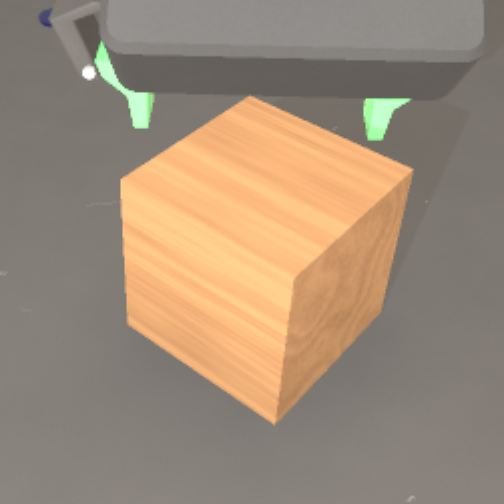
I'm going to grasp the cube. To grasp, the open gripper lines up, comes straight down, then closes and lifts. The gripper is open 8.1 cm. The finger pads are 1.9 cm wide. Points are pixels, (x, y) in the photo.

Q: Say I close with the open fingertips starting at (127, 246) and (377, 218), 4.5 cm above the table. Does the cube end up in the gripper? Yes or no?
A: No
